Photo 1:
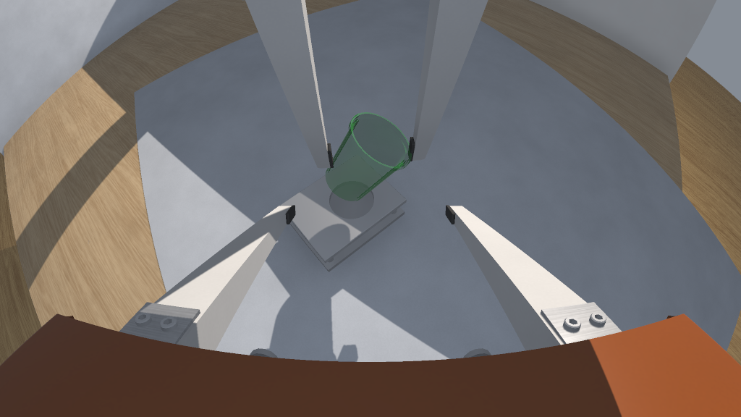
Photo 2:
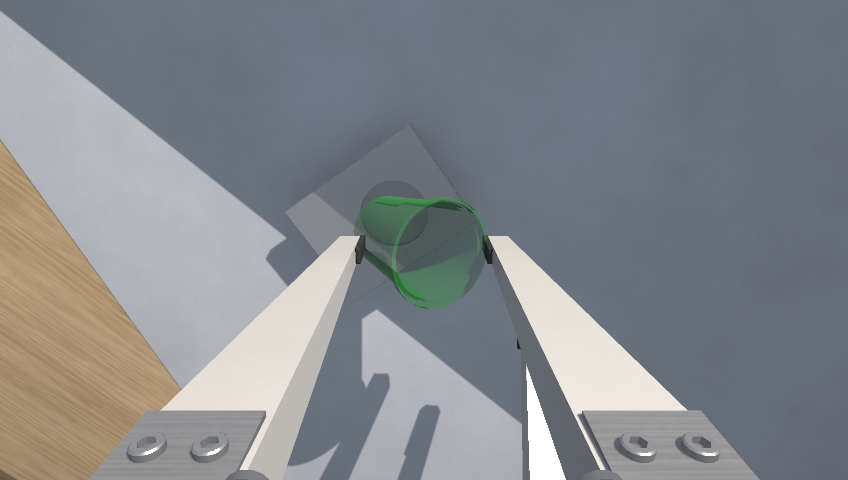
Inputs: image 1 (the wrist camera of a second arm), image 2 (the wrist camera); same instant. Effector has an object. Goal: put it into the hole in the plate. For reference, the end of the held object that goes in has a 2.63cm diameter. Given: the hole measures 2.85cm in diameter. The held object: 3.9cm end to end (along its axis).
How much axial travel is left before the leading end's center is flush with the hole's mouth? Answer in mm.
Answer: 21.8 mm
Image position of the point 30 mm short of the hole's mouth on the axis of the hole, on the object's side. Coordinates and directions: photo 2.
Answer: [389, 231]
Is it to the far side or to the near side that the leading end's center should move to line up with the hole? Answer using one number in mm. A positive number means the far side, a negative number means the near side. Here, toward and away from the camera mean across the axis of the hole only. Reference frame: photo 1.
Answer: 1.6
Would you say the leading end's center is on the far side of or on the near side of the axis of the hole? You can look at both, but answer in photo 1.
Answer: Near side
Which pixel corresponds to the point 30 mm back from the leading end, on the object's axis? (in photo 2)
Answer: [427, 248]
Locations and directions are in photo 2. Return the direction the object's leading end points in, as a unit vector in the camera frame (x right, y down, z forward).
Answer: [-0.52, -0.21, 0.82]
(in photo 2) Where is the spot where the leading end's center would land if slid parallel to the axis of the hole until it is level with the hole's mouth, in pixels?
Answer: [389, 217]
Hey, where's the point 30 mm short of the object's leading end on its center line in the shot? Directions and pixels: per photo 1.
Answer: [373, 149]
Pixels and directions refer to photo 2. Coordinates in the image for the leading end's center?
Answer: [385, 230]
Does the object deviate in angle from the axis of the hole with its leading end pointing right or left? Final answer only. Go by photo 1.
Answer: Left
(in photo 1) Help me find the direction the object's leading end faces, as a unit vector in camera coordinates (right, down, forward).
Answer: [-0.51, 0.49, 0.70]
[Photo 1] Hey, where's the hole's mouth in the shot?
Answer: [351, 199]
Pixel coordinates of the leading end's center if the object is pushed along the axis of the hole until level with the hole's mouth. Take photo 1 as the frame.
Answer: [348, 201]
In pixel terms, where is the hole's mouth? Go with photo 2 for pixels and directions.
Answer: [394, 213]
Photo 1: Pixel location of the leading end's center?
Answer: [346, 181]
